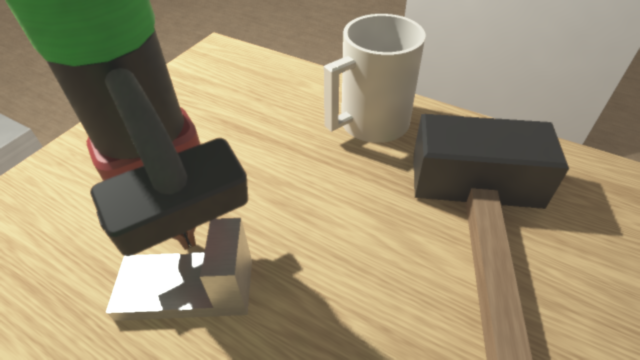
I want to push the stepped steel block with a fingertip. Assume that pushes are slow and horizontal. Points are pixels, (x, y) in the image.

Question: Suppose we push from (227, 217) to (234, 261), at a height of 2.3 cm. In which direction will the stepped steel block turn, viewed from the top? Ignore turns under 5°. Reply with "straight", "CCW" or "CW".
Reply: CW
